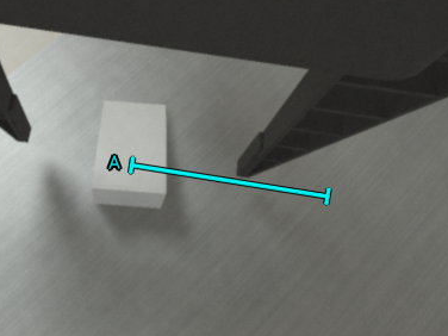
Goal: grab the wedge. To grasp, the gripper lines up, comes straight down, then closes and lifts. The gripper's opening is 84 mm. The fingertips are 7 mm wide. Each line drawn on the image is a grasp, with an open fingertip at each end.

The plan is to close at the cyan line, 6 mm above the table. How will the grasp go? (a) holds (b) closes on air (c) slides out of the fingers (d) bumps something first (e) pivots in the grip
d
